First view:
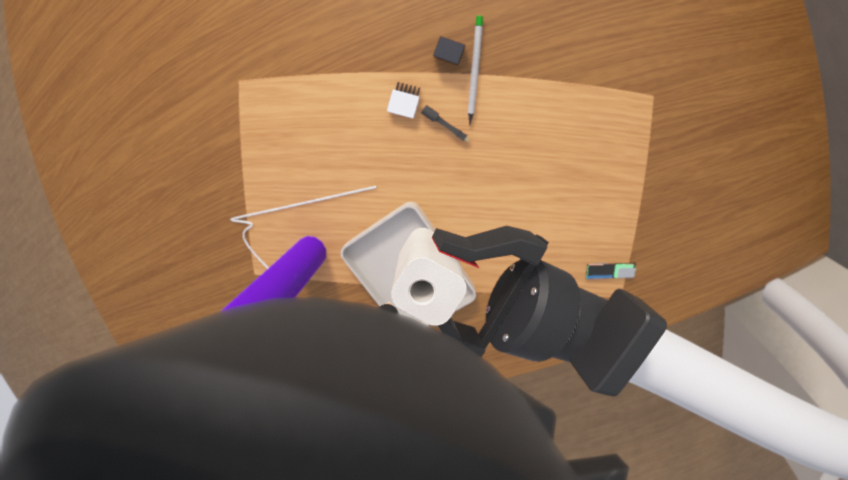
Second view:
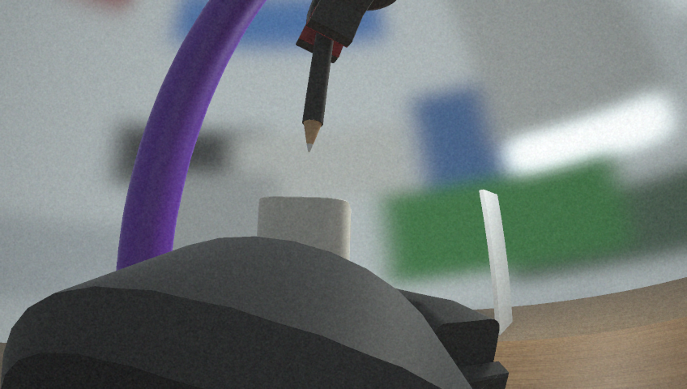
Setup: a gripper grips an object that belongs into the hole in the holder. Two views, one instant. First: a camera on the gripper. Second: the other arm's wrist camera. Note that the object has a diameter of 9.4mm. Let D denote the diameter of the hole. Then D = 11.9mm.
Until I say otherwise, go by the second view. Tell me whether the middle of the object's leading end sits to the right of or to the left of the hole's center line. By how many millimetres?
0.3 mm right

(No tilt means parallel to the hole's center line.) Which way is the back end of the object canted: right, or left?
It's canted right.

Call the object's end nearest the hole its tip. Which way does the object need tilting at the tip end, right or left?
Right

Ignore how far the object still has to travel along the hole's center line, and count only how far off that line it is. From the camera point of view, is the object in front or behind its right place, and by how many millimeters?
Behind, 14.9 mm

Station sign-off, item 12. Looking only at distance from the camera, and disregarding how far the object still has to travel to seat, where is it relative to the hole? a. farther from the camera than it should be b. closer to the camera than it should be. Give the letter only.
a

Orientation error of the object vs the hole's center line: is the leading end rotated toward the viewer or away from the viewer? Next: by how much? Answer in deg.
0°

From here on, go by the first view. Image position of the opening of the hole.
[422, 292]

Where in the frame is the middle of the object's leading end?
[389, 303]

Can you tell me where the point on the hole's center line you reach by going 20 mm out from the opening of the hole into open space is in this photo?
[421, 309]

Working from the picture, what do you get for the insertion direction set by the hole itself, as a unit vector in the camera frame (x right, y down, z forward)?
[0.00, -0.25, 0.97]

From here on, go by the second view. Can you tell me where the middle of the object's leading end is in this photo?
[309, 151]

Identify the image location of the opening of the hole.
[305, 205]

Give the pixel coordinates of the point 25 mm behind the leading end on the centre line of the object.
[315, 100]

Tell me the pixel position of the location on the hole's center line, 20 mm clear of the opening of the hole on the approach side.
[308, 153]

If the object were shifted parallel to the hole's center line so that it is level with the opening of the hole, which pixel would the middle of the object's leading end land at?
[305, 210]

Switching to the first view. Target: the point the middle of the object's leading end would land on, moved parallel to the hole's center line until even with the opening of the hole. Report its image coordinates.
[393, 282]

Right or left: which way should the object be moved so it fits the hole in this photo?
right
